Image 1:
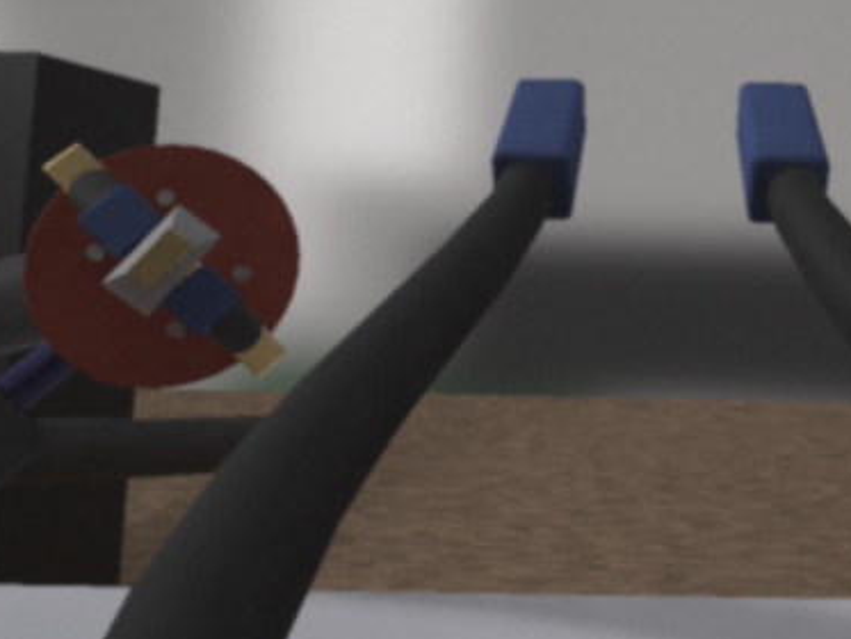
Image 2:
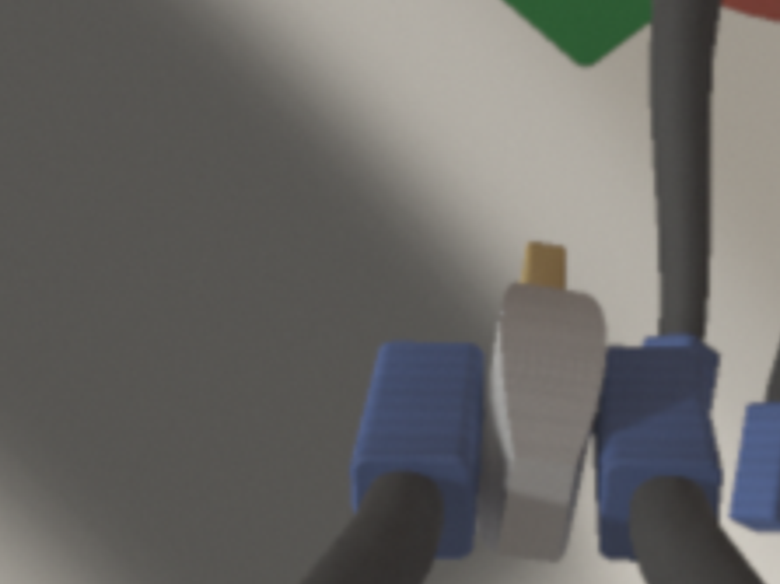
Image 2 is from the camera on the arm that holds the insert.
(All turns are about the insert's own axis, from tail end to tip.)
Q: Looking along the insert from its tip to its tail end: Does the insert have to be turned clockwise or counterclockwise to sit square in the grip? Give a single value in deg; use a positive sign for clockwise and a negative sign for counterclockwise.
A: 8
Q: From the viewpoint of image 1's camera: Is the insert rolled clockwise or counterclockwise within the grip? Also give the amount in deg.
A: counterclockwise, 8 degrees
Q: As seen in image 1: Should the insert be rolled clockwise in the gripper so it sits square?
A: yes
